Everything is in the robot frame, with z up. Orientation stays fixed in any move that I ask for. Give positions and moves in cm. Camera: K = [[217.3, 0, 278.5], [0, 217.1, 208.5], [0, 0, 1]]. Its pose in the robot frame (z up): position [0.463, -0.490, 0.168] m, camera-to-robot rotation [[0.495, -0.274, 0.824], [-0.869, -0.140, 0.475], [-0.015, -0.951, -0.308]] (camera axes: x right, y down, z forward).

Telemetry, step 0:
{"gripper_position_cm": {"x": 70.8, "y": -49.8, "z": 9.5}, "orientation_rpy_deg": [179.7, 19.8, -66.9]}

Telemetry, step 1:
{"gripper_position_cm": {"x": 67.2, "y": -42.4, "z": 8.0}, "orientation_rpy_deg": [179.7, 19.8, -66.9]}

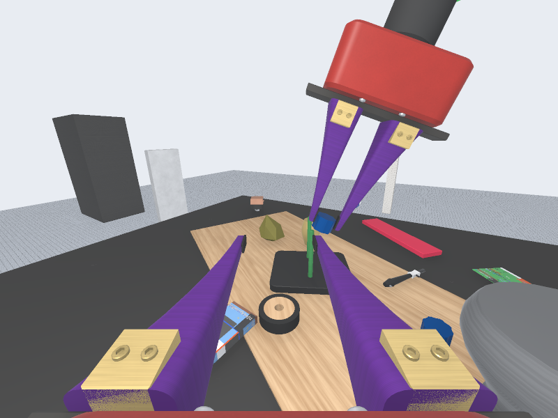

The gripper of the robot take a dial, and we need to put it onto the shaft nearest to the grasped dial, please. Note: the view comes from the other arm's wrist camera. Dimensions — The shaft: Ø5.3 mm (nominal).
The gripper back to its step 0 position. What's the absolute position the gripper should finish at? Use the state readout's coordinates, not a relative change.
{"x": 70.8, "y": -49.8, "z": 9.5}
